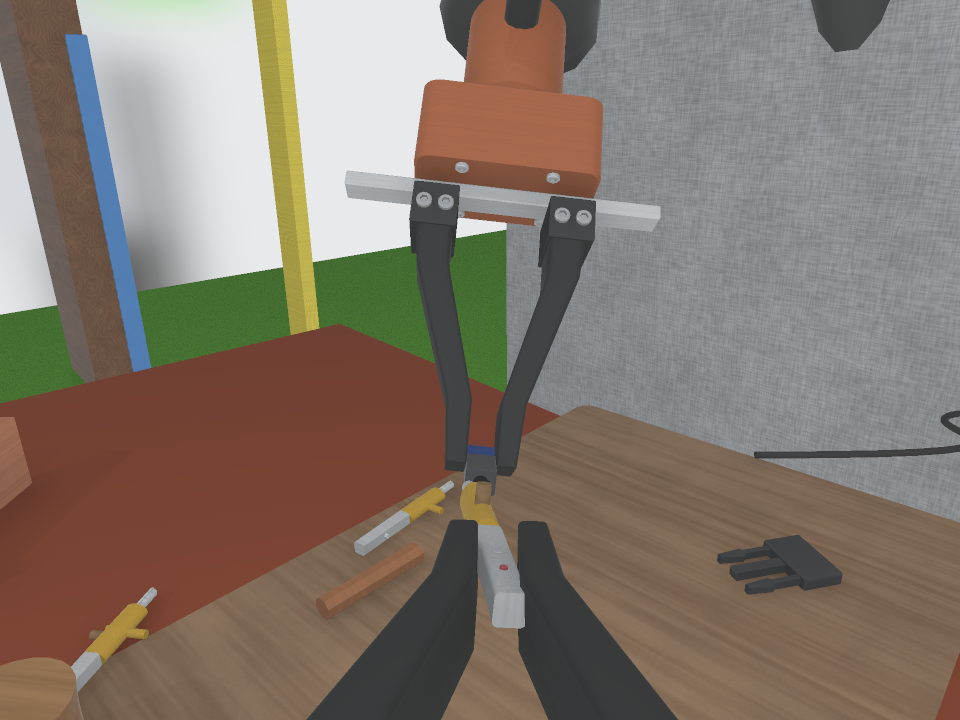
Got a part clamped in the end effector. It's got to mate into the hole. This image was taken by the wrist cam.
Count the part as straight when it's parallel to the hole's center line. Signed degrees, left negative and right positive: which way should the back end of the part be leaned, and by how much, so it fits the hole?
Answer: -6°
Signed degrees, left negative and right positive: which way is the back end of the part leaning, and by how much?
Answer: +6°
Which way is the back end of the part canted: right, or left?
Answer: It's canted right.
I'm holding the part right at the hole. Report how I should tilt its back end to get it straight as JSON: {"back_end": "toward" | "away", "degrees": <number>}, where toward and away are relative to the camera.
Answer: {"back_end": "away", "degrees": 4}
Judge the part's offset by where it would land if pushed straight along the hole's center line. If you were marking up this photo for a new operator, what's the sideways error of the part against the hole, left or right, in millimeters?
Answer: Left, 3.8 mm
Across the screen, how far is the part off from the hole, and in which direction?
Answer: 3.8 mm to the left
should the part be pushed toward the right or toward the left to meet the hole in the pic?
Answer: toward the right
